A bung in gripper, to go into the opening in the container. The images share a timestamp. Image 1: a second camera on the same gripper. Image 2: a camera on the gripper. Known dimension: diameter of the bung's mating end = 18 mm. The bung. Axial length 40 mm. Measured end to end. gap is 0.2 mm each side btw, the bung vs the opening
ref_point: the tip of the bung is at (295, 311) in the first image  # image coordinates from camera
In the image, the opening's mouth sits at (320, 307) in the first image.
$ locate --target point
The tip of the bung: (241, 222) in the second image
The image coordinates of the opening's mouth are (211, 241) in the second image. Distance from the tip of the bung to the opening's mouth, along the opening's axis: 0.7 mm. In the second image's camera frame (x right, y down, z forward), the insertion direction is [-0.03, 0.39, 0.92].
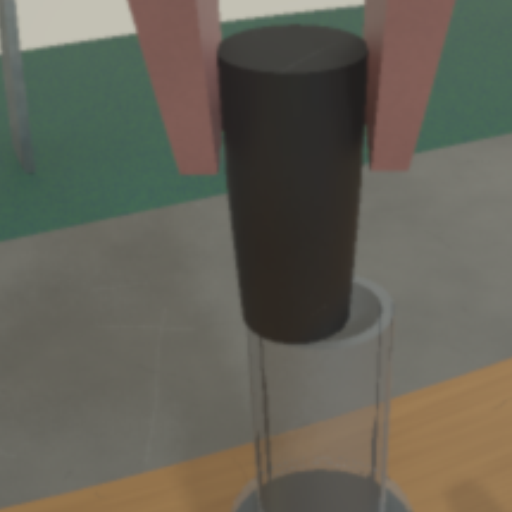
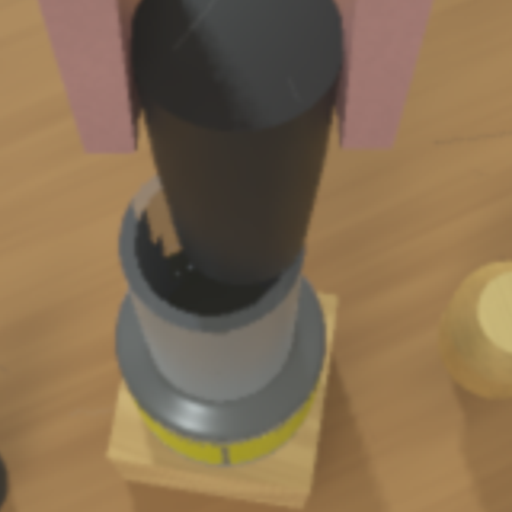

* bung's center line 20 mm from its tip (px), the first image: (294, 190)
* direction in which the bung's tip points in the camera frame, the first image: [-0.01, 0.89, 0.46]
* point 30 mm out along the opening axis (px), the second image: (202, 137)
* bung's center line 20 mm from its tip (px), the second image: (239, 143)
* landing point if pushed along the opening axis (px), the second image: (241, 224)
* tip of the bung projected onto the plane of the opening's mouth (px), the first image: (296, 315)
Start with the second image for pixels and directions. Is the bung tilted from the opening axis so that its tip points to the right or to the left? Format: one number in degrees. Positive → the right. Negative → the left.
0
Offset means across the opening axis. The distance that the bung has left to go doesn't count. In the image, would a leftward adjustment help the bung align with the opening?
Yes
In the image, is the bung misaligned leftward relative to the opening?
No
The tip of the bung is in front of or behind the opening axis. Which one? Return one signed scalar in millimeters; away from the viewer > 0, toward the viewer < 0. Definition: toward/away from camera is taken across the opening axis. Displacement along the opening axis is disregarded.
2
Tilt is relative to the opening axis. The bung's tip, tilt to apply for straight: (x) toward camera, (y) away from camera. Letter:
y
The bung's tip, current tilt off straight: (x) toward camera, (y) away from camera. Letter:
x
